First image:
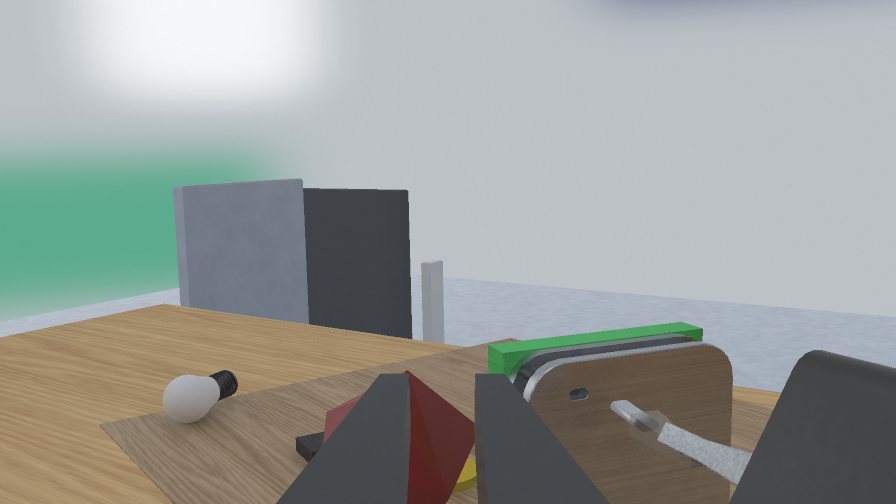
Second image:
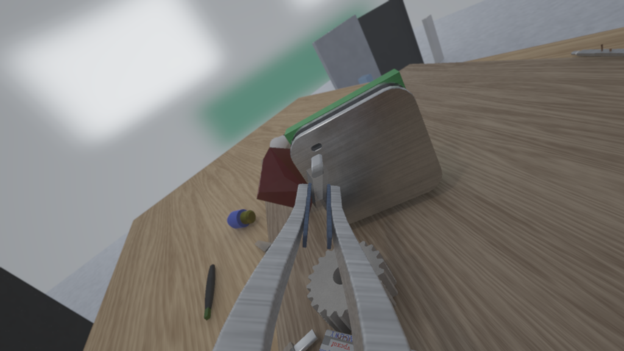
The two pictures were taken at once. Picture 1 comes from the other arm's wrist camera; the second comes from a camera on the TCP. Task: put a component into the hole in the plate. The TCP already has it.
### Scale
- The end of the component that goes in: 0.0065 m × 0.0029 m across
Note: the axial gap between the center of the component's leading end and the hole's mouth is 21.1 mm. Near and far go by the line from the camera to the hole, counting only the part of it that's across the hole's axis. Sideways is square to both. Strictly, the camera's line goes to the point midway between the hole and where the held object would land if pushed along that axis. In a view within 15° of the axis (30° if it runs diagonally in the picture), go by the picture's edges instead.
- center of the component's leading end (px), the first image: x=618, y=404
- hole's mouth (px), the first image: x=579, y=394
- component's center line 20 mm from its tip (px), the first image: x=656, y=431
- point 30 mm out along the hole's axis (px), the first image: x=630, y=422
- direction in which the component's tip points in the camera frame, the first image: [-0.35, -0.22, 0.91]
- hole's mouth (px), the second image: x=316, y=147
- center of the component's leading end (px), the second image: x=316, y=157
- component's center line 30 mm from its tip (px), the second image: x=318, y=191
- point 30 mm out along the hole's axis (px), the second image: x=315, y=169
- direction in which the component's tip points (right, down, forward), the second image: [-0.02, -0.58, 0.82]
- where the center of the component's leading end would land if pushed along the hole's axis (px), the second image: x=316, y=142
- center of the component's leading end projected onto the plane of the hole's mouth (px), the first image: x=583, y=386
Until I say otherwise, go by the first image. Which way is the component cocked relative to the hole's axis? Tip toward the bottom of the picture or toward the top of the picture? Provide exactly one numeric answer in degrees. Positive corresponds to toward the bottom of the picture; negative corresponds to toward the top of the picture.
-5.3
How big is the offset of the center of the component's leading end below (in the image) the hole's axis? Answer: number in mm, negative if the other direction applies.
-3
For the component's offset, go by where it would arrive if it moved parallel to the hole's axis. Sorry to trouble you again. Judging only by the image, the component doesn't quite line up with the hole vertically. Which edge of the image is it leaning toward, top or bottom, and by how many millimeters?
Top, 3 mm
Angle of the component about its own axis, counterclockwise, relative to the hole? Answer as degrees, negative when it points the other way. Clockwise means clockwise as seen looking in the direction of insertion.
-0.5
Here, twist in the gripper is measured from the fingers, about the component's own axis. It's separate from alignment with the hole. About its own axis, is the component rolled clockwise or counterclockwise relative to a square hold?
counterclockwise
